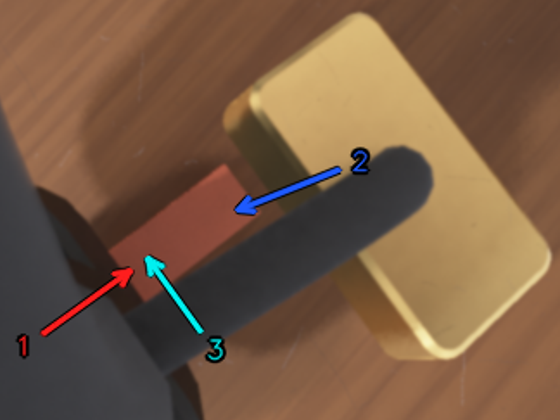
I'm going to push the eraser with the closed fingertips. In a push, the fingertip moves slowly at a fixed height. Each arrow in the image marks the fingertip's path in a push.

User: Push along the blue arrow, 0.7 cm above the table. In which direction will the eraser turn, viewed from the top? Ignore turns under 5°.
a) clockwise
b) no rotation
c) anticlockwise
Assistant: b
